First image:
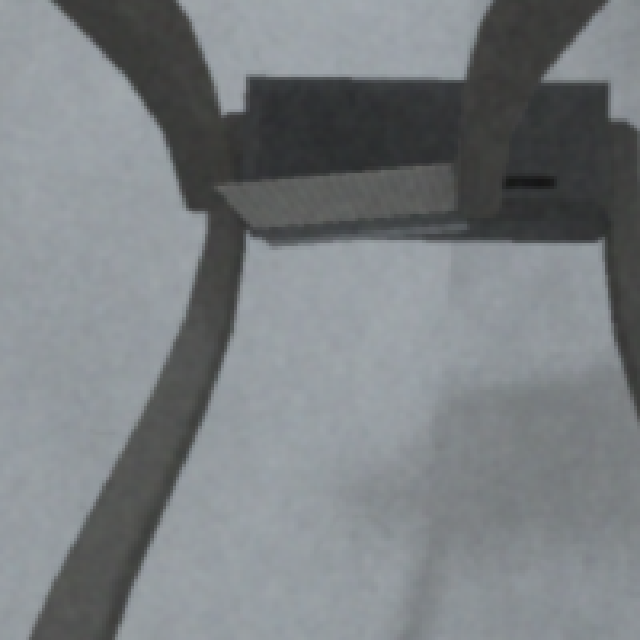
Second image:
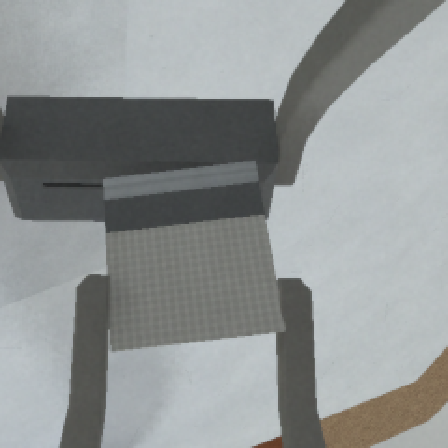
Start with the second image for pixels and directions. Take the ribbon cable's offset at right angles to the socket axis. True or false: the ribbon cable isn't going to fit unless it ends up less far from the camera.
False

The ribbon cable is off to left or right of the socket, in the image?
Right

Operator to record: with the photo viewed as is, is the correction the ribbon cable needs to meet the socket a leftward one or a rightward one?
Leftward

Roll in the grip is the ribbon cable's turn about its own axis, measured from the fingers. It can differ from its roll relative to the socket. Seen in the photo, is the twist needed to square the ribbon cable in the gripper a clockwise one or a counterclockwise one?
It's a clockwise twist.

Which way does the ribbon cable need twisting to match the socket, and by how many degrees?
Clockwise, 5°

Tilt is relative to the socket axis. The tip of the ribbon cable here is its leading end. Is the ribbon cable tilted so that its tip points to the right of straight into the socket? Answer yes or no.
no

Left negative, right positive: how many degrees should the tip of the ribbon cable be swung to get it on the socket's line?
6°
